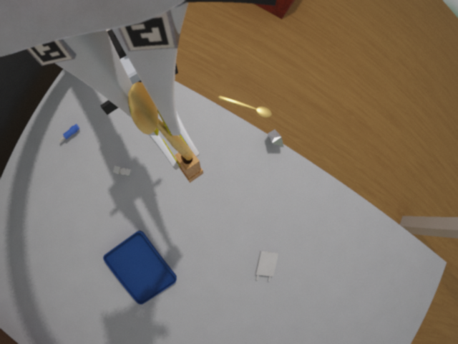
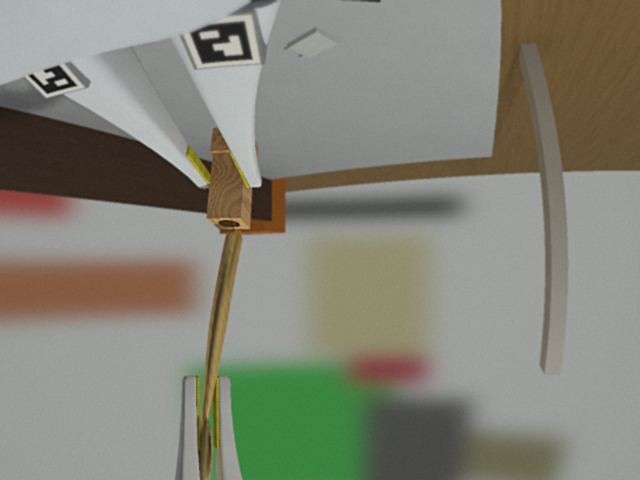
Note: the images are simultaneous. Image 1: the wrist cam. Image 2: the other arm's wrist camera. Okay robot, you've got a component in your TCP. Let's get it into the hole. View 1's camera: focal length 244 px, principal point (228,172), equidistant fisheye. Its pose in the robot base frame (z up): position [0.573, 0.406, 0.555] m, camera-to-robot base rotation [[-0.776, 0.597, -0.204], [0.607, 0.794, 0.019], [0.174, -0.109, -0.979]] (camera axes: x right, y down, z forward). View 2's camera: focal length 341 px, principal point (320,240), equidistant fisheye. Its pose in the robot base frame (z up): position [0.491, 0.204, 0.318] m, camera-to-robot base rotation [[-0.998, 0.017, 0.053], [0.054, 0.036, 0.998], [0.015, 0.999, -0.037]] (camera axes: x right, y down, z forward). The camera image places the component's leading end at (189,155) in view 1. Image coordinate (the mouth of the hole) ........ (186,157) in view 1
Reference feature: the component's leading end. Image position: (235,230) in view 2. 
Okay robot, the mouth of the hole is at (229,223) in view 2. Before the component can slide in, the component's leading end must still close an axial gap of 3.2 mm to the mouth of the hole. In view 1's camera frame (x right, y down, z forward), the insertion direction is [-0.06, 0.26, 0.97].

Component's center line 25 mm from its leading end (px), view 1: (183,149)
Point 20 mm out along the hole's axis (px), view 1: (184,151)
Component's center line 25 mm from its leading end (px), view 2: (226,277)
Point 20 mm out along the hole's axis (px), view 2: (227,262)
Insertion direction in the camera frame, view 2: [0.00, -0.98, 0.22]
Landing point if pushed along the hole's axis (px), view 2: (236,224)
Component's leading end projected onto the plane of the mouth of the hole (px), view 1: (190,156)
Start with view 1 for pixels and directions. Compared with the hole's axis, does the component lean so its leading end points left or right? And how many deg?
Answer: 9 degrees right
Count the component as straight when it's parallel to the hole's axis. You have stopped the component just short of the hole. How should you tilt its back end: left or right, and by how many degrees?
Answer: Right, 9°
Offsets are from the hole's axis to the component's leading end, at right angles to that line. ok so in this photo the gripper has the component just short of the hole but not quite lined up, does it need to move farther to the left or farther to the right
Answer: farther to the left
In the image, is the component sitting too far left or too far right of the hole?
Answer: Right
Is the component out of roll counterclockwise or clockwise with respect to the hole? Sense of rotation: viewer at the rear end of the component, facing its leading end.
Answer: Clockwise
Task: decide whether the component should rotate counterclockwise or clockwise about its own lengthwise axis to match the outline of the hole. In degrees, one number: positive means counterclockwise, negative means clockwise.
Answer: 38
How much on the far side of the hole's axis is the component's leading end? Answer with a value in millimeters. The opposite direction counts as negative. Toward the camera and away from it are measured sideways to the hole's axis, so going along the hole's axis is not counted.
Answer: 0.1
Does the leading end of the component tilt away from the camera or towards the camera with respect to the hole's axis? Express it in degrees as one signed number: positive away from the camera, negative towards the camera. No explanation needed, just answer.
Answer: 3
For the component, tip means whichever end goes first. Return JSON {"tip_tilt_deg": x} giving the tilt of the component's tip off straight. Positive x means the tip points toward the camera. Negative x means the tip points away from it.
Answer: {"tip_tilt_deg": -3}
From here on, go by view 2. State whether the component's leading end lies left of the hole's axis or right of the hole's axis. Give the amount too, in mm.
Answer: 3.6 mm right
